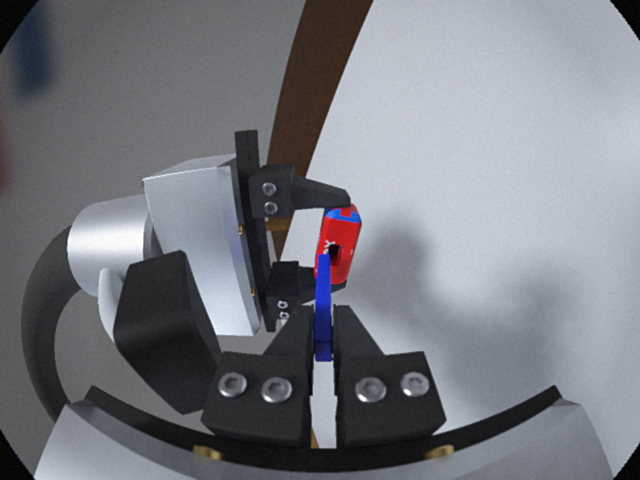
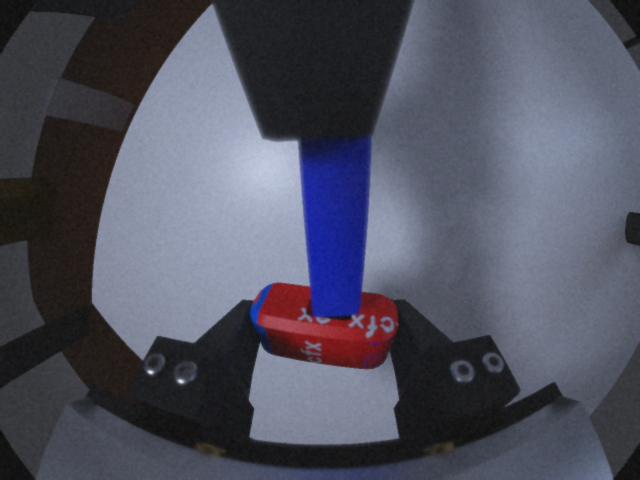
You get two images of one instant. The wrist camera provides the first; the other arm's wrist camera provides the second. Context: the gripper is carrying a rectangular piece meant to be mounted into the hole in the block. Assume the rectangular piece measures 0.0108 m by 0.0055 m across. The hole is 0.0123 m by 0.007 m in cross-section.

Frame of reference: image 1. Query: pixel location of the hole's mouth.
(334, 255)
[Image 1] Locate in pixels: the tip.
(324, 263)
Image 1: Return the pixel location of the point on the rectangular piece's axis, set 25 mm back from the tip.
(323, 298)
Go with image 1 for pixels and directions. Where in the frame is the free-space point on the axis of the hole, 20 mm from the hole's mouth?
(335, 280)
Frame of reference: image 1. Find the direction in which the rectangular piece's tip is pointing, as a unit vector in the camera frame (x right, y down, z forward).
[0.01, -0.44, 0.90]
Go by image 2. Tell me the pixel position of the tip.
(335, 308)
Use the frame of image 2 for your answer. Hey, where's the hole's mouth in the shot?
(329, 308)
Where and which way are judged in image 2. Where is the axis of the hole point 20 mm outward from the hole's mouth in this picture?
(329, 246)
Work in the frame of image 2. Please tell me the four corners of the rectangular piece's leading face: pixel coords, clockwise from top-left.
(315, 302), (354, 300), (357, 314), (315, 316)
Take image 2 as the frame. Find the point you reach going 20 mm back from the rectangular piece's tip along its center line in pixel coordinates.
(335, 237)
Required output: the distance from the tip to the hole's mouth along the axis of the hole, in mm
5
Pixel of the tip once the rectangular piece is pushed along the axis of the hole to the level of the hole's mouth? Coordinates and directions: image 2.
(335, 322)
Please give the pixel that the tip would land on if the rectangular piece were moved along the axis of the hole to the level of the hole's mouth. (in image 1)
(324, 257)
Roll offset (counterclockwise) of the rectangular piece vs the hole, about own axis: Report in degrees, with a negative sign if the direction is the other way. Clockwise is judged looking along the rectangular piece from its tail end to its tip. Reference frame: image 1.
13
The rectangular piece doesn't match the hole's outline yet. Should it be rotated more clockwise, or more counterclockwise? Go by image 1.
It should be rotated more clockwise.
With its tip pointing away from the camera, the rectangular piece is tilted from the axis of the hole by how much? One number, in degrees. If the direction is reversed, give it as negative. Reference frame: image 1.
1
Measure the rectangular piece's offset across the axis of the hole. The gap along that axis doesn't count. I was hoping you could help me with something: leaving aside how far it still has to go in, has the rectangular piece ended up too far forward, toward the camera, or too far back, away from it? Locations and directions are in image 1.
back
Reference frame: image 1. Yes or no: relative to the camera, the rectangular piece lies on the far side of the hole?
Yes
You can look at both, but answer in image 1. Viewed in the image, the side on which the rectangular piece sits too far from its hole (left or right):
Left
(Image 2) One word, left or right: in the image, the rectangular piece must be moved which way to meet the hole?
left
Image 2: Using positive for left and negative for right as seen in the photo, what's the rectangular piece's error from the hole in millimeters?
-2 mm
